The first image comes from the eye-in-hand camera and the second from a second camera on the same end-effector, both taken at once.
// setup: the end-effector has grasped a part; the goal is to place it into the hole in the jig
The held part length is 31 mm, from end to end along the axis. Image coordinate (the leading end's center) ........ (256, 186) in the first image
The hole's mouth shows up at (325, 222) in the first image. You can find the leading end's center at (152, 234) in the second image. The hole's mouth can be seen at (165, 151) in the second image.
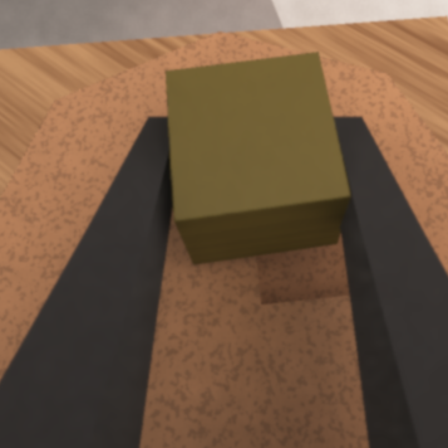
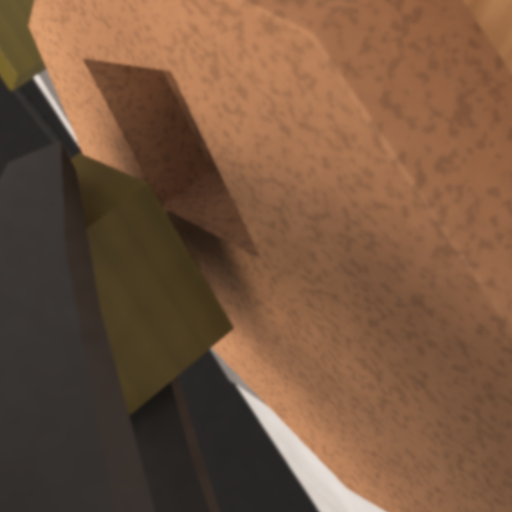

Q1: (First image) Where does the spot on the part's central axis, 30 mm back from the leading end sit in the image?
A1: (252, 130)
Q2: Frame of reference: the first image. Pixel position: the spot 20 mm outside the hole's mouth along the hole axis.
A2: (334, 192)
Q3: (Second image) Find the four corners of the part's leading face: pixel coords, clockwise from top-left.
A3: (80, 152), (148, 182), (234, 328), (154, 272)
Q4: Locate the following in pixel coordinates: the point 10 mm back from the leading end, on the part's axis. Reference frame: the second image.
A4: (111, 265)
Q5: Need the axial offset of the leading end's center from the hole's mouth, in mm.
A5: 7 mm
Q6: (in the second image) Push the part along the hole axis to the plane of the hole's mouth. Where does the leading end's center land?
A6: (181, 213)
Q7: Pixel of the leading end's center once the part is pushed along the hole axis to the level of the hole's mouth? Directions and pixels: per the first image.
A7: (256, 197)
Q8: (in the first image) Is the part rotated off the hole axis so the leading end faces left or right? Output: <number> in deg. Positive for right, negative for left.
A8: +2
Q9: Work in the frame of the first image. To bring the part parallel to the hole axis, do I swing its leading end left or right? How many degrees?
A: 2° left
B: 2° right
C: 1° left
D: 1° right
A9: A
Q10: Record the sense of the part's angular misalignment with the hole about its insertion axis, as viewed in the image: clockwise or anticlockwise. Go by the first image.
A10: anticlockwise
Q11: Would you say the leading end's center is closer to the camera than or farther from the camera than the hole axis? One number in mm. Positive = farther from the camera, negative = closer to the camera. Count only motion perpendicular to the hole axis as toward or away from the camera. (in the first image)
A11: +4
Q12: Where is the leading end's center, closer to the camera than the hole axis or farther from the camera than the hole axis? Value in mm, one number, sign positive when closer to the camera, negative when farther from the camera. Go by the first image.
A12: -4
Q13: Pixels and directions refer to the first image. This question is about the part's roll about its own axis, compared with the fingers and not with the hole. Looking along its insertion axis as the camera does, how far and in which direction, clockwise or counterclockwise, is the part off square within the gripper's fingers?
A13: It's 8° counterclockwise off square in the fingers.
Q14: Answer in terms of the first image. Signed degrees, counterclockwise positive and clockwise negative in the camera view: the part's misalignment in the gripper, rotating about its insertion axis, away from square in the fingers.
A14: 8°
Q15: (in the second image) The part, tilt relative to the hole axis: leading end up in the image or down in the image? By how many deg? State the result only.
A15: Up, 1°
